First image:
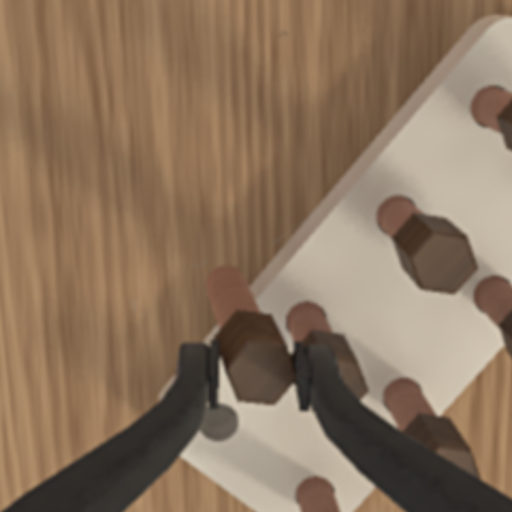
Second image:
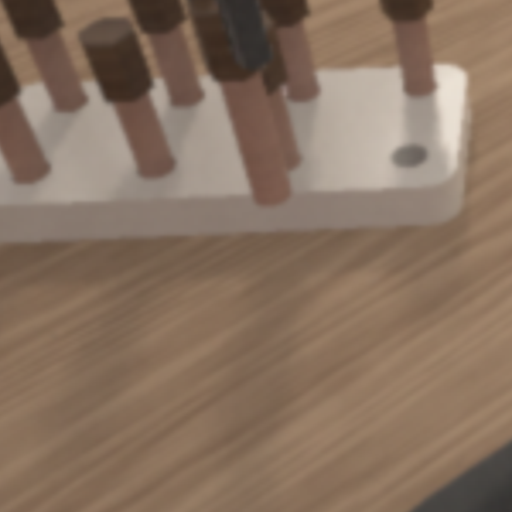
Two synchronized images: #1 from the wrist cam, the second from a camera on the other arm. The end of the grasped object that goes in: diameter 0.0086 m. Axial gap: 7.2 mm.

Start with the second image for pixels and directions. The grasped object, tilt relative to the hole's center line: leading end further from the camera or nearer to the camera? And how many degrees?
4° nearer

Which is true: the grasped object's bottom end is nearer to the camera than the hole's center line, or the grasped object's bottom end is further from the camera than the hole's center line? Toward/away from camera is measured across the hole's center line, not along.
Nearer

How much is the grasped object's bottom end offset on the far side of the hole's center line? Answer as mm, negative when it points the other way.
-12.7

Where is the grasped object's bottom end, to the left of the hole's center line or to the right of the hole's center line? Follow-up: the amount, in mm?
32.3 mm left

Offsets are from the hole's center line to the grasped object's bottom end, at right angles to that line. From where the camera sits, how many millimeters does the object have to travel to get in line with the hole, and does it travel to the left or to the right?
32.3 mm, to the right
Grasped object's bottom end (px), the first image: (225, 284)
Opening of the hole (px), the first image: (218, 422)
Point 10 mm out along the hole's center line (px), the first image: (221, 441)
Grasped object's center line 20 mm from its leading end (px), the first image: (238, 316)
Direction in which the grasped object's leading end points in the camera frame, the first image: [-0.11, -0.25, 0.96]
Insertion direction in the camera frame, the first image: [-0.04, -0.22, 0.97]
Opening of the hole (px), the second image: (409, 155)
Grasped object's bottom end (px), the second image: (272, 195)
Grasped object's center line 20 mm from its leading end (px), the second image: (251, 120)
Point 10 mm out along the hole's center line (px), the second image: (403, 122)
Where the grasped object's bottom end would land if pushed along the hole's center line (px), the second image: (280, 219)
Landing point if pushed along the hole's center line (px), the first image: (223, 275)

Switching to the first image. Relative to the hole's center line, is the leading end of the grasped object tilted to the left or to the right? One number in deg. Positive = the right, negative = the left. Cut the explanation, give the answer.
-3
